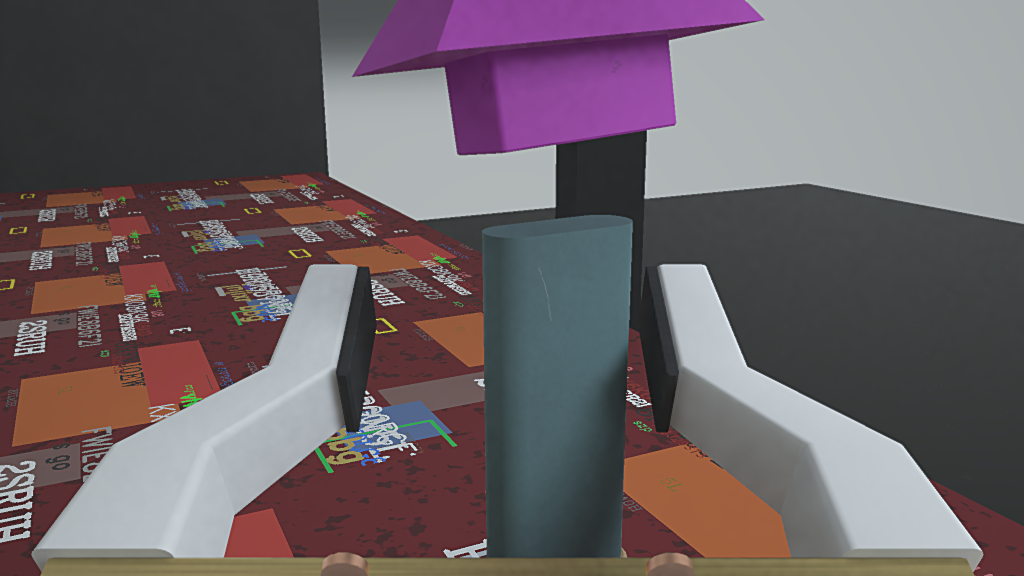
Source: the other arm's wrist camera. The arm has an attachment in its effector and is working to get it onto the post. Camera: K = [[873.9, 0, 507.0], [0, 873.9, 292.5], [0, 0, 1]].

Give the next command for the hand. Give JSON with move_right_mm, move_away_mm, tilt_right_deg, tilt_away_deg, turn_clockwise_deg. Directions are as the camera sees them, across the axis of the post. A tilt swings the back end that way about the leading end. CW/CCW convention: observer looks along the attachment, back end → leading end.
{"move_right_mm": -1.1, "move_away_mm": 2.2, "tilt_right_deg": 8, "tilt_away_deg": -4, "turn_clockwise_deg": 1}

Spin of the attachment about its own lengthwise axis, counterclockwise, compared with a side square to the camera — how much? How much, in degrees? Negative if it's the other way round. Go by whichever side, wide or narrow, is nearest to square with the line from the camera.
33
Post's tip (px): [559, 225]
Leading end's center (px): [567, 140]
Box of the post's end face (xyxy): [482, 214, 631, 237]
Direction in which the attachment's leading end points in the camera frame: [0.13, 0.97, 0.20]
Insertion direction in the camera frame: [0.01, 0.96, 0.28]
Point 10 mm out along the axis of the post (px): [559, 155]

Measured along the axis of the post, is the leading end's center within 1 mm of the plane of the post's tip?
No
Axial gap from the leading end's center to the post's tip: 12.4 mm
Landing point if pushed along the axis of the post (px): [566, 228]
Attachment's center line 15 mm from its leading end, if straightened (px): [569, 26]
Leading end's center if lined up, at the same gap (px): [560, 138]
